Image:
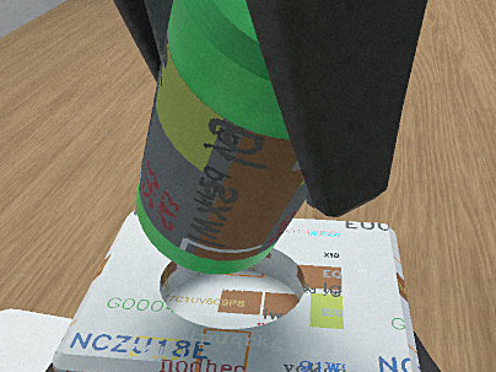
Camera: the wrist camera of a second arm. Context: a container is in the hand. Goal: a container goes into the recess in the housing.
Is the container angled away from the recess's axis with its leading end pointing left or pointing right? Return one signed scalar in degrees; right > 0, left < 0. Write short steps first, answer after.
Leading end at (208, 212)
30 mm back along its center line: (254, 102)
If it were straight, that would be at (202, 39)
The difference has a component of 49.2 px right
At about 7.01 px/mm, that's 49.2 / 7.01 = 7.0 mm
Its rear end leans asin(7.0 / 30) = 13° that way, so its leading end points left
=> -13
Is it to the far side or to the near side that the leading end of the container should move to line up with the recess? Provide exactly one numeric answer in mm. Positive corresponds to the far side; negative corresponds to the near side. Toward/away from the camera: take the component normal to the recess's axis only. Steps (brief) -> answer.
Leading end at (208, 212), recess at (232, 280)
Gap along the axis ≈ 17.0 mm
Pushed straight in, it lands at (211, 287)
Its miss has a component of 6.2 px to the near side
Scale that way ≈ 3.09 px/mm
Offset = 6.2 / 3.09 = 2.0 mm
=> 2.0
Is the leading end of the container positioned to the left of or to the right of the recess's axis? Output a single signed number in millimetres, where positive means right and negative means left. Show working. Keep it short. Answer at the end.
Leading end at (208, 212), recess at (232, 280)
Gap along the axis ≈ 17.0 mm
Pushed straight in, it lands at (211, 287)
Its miss has a component of 21.1 px left
Scale that way ≈ 5.09 px/mm
Offset = 21.1 / 5.09 = 4.1 mm
=> -4.1
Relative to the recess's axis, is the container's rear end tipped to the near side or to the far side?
Near side
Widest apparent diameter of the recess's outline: 145 px
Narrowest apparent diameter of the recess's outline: 88 px
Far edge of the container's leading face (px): (215, 162)
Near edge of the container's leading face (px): (201, 267)
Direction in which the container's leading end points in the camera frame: [-0.26, 0.43, 0.87]
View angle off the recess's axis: 53 degrees
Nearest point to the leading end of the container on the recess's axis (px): (231, 205)
